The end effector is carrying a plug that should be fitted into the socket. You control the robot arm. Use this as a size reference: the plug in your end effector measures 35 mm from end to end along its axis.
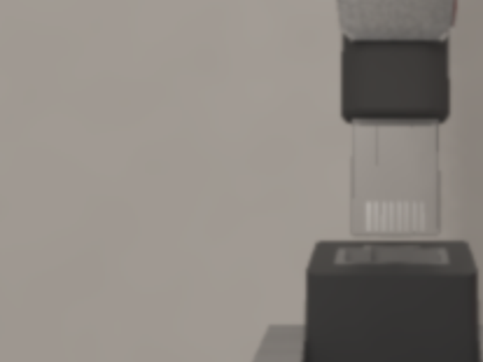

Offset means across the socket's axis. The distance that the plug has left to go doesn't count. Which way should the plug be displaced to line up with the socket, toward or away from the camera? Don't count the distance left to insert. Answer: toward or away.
toward
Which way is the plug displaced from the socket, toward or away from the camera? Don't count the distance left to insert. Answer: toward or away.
away
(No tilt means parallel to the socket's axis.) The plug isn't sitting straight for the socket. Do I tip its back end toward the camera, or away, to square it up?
Toward
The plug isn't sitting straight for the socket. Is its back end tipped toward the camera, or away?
Away
